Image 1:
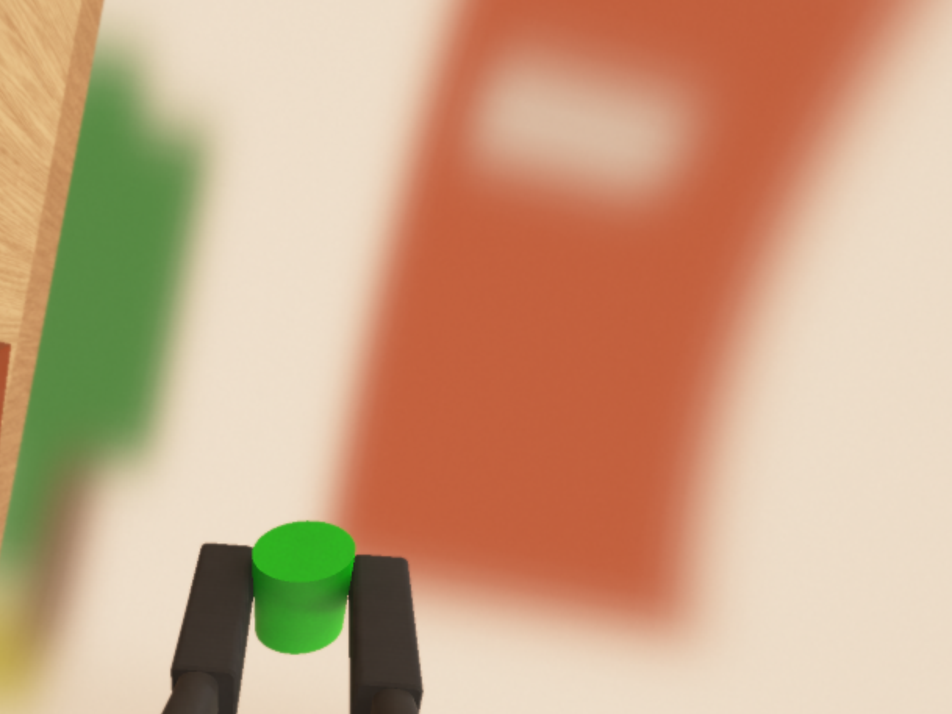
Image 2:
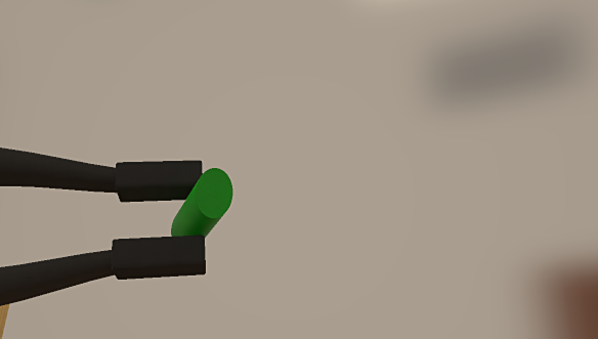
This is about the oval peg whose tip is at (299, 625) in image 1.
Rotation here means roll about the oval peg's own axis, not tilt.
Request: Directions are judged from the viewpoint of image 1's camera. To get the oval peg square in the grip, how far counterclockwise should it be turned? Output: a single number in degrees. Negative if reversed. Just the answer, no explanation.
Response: -12
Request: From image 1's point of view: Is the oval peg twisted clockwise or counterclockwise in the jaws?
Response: counterclockwise
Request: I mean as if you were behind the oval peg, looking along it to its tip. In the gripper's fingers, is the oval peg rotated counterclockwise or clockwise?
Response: counterclockwise
